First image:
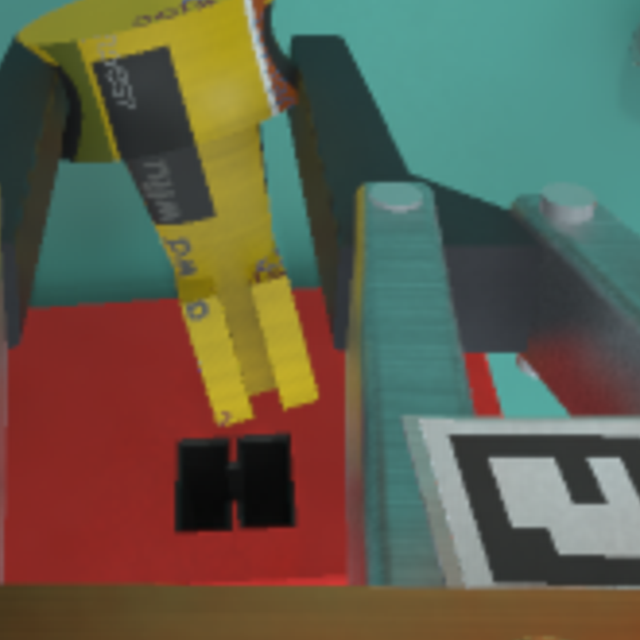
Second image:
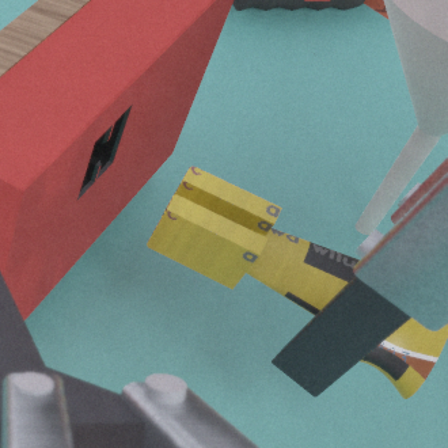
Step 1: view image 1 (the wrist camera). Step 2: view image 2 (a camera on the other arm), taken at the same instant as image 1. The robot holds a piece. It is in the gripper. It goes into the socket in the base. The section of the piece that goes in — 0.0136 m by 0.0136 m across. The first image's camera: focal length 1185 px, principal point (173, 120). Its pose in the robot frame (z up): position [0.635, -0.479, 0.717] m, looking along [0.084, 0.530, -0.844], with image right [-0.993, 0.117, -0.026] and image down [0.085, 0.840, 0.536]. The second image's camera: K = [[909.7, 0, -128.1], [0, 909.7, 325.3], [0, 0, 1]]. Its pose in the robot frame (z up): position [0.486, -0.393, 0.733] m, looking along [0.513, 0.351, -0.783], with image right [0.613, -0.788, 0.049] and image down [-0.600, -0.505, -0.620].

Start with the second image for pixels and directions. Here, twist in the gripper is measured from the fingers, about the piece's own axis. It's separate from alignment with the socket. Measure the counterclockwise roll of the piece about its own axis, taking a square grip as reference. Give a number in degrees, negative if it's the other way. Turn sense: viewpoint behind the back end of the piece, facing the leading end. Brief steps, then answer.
Across its leading end, its midline runs from (156, 227) to (179, 185)
Square in the fingers, that would run from (157, 225) to (177, 187)
So it's rolled about 7° counterclockwise
Answer: 7
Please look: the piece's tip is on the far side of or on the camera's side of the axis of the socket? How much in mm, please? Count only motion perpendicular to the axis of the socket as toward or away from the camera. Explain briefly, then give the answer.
The second image: leading end at (167, 206), socket at (104, 153)
The first image: leading end at (260, 382), socket at (234, 481)
Let g be the gap along the axis, d the offset away from the second image's camera, and s the offset downward in the second image
s ≈ 3.9 mm
In the second image it looks 17.1 mm out along the axis: 0.97 g + 0.23 d = 17.1
In the first image it looks 5.3 mm across the axis (right is positive): -0.7 d + 0.71 s = 5.3
Solving: g = 18.5 mm, d = -3.6 mm
Answer: camera's side, 3.6 mm
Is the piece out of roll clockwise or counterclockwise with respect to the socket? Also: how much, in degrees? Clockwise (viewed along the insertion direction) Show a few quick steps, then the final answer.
Across its leading end, its midline runs from (156, 227) to (179, 185)
Matched to the socket, that would run from (158, 224) to (177, 188)
So it's rolled about 9° counterclockwise
Answer: counterclockwise, 9°
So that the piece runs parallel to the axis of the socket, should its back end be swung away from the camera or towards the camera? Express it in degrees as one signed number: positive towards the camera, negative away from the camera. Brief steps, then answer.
If it were straight, the piece would be seen about 81° from end-on
It's seen about 91° from end-on
Its back end leans 91 - 81 = 10° away from the camera, so its leading end points towards the camera
Answer: 10
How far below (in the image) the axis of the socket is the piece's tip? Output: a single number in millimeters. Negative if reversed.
3.9
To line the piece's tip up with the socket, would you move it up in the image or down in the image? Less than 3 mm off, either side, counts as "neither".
up
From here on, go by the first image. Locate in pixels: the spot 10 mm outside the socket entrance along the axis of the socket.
(227, 432)
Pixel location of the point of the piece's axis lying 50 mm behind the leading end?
(167, 55)
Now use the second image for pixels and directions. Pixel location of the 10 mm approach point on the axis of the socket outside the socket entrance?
(144, 173)
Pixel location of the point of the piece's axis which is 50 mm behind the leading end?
(396, 316)
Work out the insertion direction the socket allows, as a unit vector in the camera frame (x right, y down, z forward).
[-0.79, -0.51, 0.35]
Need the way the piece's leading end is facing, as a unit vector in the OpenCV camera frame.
[-0.86, -0.47, 0.20]
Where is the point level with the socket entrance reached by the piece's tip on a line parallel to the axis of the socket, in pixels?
(92, 167)
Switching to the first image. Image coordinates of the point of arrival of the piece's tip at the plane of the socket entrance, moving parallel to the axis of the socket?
(270, 475)
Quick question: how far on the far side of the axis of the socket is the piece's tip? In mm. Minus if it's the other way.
0.4
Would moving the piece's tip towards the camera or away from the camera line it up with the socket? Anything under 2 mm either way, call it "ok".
ok
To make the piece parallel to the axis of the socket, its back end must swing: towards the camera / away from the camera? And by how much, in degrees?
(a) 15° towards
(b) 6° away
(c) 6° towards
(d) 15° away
c
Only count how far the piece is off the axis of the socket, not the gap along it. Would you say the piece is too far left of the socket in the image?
No
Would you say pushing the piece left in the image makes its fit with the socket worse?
No
